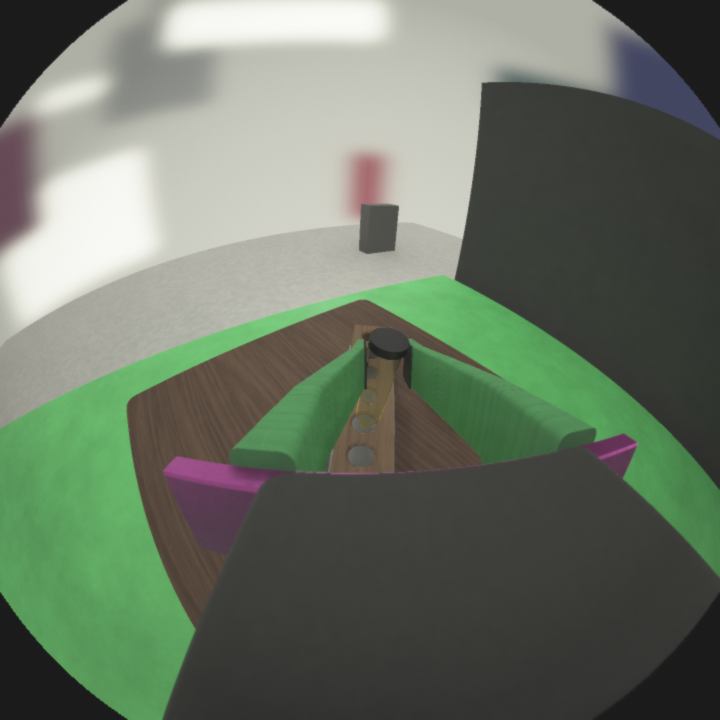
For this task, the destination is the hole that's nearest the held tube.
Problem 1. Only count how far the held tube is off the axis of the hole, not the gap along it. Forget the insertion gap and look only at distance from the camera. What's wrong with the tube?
Too close to the camera.

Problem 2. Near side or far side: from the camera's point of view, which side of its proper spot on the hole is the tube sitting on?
Near side

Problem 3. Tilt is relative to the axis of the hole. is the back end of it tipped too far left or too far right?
right
